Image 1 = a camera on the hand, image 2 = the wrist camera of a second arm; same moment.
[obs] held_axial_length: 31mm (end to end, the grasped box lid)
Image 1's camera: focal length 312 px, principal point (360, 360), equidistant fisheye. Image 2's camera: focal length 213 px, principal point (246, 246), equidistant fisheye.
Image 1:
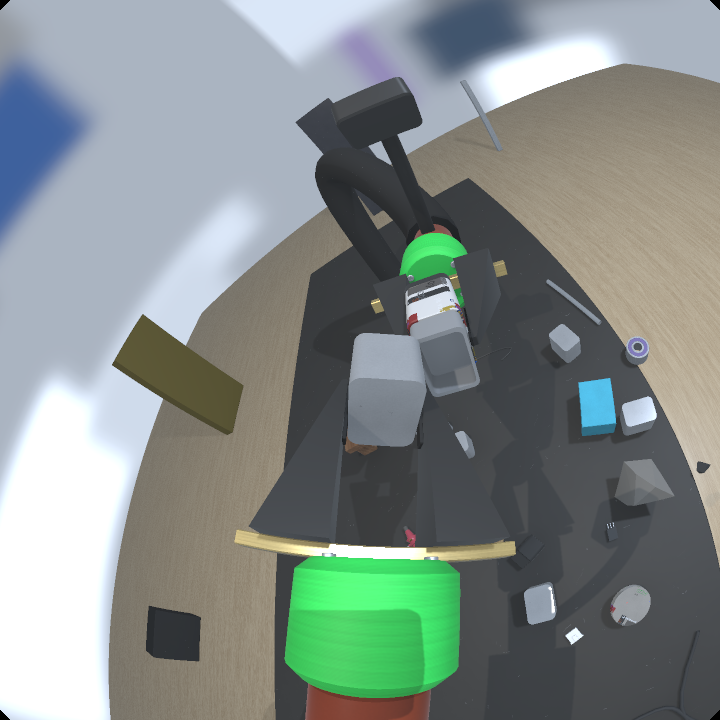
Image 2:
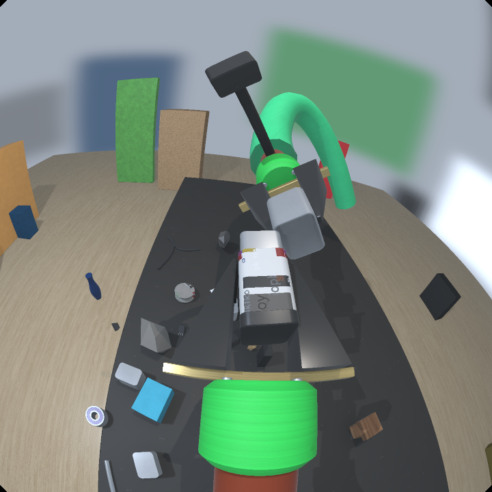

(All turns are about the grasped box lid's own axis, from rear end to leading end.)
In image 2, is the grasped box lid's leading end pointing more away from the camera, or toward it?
Toward

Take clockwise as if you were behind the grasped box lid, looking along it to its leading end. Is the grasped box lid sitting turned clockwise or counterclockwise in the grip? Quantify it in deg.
0 degrees
